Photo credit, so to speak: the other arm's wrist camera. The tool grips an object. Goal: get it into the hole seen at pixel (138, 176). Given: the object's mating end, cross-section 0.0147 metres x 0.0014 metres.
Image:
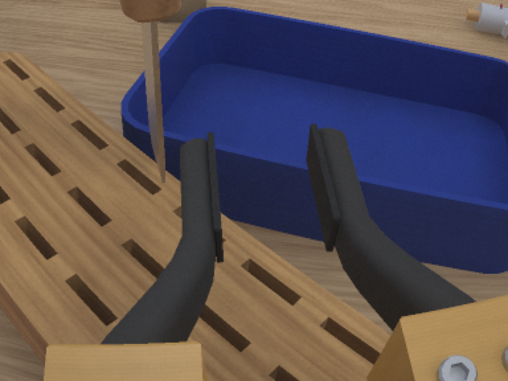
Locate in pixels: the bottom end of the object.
(158, 163)
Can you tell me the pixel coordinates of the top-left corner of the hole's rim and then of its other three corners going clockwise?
(116, 164), (125, 158), (162, 189), (152, 195)
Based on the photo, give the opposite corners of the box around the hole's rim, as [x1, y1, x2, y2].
[116, 158, 162, 195]
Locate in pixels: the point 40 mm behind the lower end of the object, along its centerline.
(149, 39)
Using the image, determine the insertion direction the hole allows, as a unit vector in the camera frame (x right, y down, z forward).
[-0.02, 0.84, 0.55]
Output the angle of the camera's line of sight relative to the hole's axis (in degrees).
45.7°
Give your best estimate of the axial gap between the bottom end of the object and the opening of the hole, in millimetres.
7.5 mm
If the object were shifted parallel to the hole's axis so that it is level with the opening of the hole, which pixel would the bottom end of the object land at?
(159, 183)
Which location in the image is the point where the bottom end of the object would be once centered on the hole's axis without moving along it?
(136, 157)
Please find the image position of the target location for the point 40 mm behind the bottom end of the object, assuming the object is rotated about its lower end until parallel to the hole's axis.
(151, 34)
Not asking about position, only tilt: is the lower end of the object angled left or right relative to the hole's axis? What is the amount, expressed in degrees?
right, 0.8°
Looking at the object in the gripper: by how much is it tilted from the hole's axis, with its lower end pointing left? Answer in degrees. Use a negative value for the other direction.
-0.8
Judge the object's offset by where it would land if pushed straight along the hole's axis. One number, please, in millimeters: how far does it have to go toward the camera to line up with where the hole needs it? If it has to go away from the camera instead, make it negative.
-3.2 mm
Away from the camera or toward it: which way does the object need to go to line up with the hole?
away
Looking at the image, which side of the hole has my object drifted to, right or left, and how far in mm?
Right, 5.7 mm
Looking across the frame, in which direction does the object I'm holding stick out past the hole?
To the right.
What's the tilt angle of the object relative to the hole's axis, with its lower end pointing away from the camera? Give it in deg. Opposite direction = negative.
3.4
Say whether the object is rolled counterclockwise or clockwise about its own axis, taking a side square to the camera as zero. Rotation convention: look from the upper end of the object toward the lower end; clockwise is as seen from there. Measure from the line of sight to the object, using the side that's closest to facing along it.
counterclockwise
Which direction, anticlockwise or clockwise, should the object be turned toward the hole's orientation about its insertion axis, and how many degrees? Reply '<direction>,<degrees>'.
anticlockwise,28.8
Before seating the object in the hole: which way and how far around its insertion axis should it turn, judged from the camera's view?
counterclockwise 28.8°
